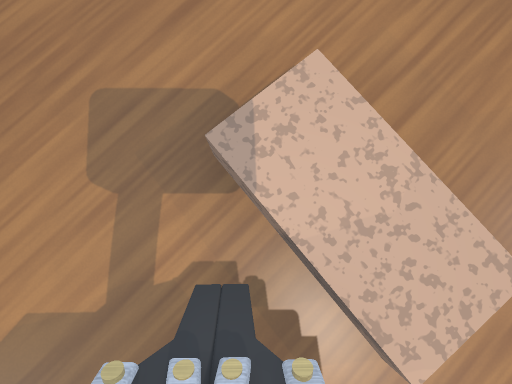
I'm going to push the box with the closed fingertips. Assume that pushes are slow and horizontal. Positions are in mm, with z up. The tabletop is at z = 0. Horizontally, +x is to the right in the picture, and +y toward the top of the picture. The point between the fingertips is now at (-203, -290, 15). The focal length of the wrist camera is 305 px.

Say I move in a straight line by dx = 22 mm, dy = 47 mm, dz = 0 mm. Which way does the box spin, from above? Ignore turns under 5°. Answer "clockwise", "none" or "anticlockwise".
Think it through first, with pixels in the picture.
The push goes from (223, 312) to (288, 171).
In the picture, it goes mostly up.
The center of mass is at (350, 207).
The push's line passes left of the center of mass.
Pushing up, left of the center of mass, turns it clockwise.
Answer: clockwise
